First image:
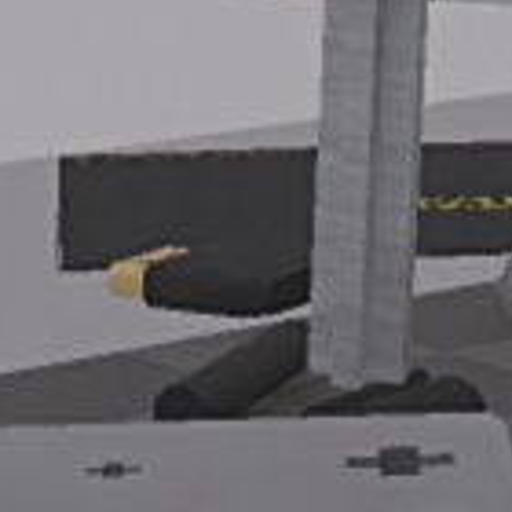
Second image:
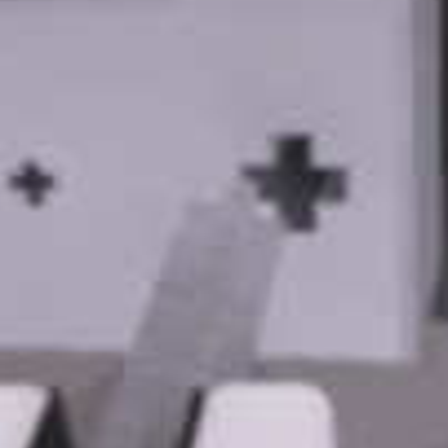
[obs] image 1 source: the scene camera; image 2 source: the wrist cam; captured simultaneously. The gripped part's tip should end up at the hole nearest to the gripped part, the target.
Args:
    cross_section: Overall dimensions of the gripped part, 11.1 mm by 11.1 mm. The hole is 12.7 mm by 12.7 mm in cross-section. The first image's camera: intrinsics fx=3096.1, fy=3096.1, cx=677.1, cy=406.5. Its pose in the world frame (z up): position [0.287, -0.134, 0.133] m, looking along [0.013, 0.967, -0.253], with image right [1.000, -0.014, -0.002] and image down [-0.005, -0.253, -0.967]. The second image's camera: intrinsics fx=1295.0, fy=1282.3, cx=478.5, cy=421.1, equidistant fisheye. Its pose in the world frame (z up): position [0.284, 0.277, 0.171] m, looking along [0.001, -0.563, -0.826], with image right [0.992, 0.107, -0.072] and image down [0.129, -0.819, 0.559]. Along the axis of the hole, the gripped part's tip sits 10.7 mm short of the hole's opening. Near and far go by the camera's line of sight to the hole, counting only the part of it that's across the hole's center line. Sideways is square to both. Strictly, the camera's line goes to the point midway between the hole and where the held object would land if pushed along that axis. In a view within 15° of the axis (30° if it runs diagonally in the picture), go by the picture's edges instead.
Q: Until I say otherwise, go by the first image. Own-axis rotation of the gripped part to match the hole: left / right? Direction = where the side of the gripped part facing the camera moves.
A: Right
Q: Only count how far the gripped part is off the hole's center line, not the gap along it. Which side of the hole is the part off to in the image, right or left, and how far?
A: Left, 4.5 mm
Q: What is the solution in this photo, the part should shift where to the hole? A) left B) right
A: B
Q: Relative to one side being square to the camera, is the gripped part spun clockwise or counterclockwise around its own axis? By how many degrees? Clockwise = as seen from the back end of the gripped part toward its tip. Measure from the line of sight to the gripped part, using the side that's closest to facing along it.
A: 16 degrees clockwise
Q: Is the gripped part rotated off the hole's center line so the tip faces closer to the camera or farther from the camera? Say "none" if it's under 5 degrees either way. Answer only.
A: none
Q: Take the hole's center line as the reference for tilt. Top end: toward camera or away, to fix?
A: away
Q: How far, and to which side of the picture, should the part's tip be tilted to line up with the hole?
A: 4° to the right
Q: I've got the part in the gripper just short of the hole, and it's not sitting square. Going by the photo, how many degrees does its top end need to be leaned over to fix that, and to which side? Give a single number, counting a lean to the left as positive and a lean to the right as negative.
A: 4°
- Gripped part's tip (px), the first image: (358, 373)
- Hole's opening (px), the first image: (399, 461)
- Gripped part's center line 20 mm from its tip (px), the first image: (366, 206)
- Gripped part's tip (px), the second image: (235, 222)
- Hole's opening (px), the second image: (294, 184)
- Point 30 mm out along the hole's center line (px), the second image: (233, 308)
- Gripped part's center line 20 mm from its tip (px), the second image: (203, 322)
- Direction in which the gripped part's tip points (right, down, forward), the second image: [0.00, -0.62, 0.79]
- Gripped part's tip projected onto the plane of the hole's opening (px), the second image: (256, 184)
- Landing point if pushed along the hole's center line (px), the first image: (361, 462)
